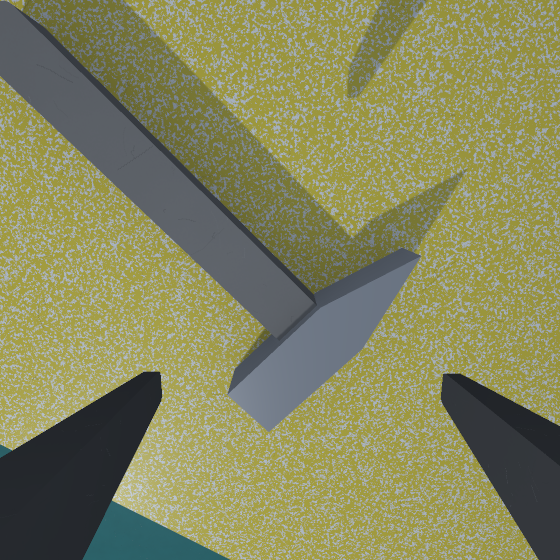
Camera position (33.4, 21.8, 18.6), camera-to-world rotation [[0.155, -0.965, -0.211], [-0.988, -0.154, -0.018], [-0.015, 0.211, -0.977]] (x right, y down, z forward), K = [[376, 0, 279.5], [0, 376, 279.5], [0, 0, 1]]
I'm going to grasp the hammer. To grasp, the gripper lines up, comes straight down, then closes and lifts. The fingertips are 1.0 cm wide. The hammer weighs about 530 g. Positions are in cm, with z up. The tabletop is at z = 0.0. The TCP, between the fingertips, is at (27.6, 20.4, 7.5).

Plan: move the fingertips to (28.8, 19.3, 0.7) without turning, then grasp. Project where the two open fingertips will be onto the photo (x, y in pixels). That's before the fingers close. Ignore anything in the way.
(228, 298) and (411, 299)

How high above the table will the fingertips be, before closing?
0.7 cm

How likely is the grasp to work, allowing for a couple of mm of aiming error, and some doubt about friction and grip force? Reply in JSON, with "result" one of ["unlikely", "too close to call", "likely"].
{"result": "unlikely"}
